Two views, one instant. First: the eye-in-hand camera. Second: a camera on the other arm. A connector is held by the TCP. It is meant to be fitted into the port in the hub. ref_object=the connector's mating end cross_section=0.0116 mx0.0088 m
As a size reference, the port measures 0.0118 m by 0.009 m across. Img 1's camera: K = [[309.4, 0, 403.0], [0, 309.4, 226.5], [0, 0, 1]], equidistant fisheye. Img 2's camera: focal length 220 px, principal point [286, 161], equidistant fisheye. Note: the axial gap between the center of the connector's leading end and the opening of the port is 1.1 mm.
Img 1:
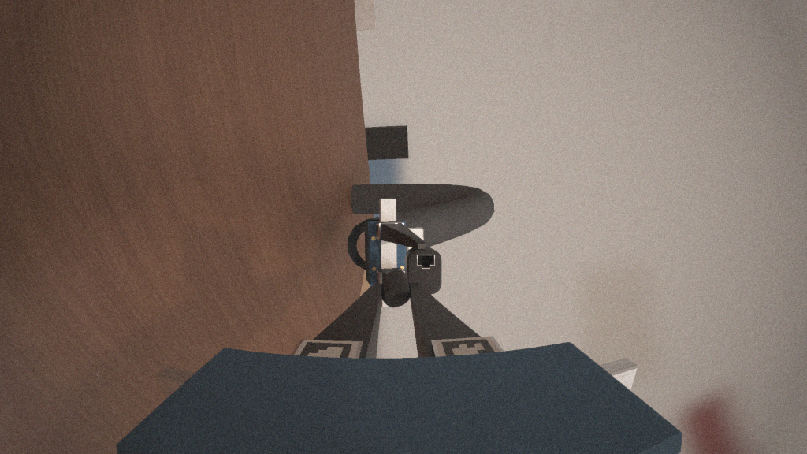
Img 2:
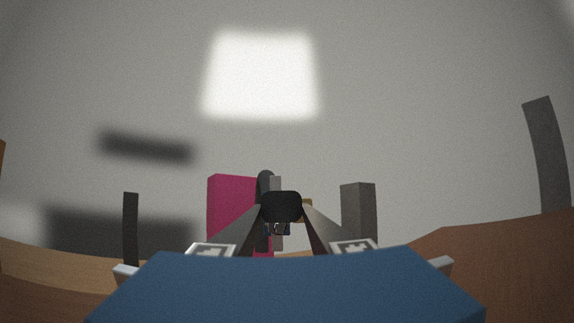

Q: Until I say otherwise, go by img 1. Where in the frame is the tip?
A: [395, 275]
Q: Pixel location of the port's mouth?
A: [426, 260]
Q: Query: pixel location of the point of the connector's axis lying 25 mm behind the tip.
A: [395, 284]
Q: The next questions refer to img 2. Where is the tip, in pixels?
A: [281, 227]
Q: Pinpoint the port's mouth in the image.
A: [291, 203]
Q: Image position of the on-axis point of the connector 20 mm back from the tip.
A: [280, 224]
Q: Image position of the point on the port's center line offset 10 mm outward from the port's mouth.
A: [291, 202]
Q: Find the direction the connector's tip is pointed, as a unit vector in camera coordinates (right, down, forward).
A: [0.07, -0.16, -0.98]
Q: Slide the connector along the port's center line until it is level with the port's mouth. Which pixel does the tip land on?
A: [281, 228]
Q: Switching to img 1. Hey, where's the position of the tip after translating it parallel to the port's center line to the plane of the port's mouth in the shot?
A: [395, 274]
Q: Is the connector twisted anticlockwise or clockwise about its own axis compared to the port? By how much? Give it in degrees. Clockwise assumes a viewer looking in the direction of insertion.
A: anticlockwise, 17 degrees
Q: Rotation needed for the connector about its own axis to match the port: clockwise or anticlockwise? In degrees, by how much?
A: clockwise, 17 degrees
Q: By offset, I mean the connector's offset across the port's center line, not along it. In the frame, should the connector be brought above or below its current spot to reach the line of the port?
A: Above
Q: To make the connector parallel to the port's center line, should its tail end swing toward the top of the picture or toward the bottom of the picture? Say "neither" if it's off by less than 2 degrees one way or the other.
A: up
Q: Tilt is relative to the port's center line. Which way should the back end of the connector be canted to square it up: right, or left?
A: It should be canted right.
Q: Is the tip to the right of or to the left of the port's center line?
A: left
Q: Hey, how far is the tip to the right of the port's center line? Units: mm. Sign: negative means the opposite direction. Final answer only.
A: -22
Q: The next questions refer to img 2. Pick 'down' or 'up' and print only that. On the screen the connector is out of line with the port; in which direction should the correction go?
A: up
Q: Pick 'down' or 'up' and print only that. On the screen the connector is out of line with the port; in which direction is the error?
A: down
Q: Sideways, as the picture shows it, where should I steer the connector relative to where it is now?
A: Further right
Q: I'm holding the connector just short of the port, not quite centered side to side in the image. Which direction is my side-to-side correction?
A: Rightward.
